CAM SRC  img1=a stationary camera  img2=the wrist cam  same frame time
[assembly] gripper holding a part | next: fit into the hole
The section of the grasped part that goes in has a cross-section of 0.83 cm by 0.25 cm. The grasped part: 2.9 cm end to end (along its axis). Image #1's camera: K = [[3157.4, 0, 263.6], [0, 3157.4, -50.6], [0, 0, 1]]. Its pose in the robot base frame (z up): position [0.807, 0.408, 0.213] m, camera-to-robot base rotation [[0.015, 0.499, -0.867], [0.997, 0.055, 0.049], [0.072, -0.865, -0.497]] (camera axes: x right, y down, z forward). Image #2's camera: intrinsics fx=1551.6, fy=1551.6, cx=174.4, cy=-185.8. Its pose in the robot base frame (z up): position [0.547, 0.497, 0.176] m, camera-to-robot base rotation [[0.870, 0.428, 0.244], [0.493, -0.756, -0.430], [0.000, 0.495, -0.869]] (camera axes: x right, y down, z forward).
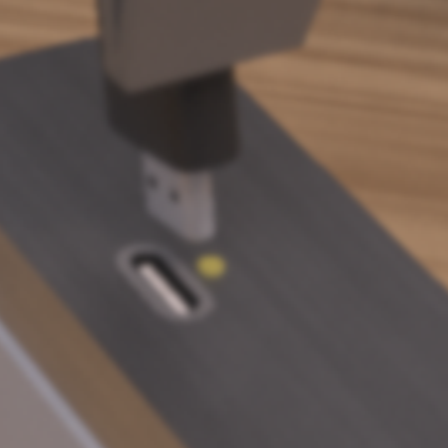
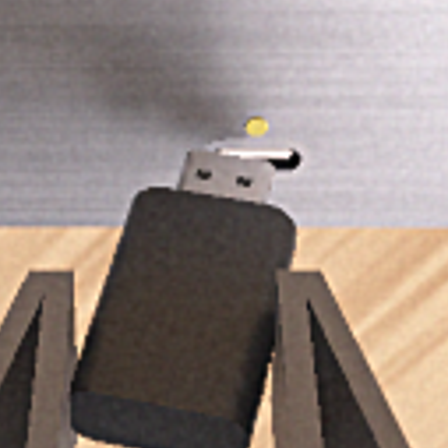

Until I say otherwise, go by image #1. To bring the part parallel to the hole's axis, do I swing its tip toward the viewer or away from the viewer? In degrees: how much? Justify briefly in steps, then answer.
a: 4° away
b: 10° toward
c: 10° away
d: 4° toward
Tip at [180, 223]
10 mm back along its center line: [170, 107]
If it were straight, that would be at [188, 117]
The difference has a component of 12.3 px away from the viewer
At about 6.94 px/mm, that's 12.3 / 6.94 = 1.8 mm
Its back end leans asin(1.8 / 10) = 10° that way, so its tip points toward the viewer
Final answer: c

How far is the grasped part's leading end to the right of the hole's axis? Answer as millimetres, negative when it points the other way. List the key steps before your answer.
Tip at [180, 223], hole at [164, 281]
Gap along the axis ≈ 3.3 mm
Pushed straight in, it lands at [178, 257]
Its miss has a component of 12.2 px to the right
Scale that way ≈ 12.56 px/mm
Offset = 12.2 / 12.56 = 1.0 mm
Final answer: 1.0

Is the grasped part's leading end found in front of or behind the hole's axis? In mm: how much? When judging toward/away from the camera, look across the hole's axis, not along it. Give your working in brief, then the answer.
Image #1: tip at [180, 223], hole at [164, 281]
Image #2: tip at [230, 162], hole at [255, 159]
Let g be the gap along the axis, d the offset away from image #1's camera, and s the offset to the right in image #1
s ≈ 1.0 mm
In image #1 it looks 4.7 mm out along the axis: 0.81 g + 0.59 d = 4.7
In image #2 it looks 0.2 mm out along the axis: 0.67 g - 0.43 d - 0.6 s = 0.2
Solving: g = 3.4 mm, d = 3.4 mm
Final answer: behind, 3.4 mm

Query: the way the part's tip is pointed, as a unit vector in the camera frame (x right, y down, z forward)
[0.07, 0.94, 0.33]

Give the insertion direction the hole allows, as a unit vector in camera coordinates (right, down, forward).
[-0.07, 0.86, 0.50]

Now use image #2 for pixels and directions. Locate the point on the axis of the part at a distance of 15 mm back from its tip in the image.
[195, 288]

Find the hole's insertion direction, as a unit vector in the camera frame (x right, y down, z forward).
[0.00, -0.49, 0.87]

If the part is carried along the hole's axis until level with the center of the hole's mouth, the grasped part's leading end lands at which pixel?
[229, 138]

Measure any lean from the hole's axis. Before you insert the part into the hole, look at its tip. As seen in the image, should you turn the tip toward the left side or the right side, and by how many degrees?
The left side, 13 degrees

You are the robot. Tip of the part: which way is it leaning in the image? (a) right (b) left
a
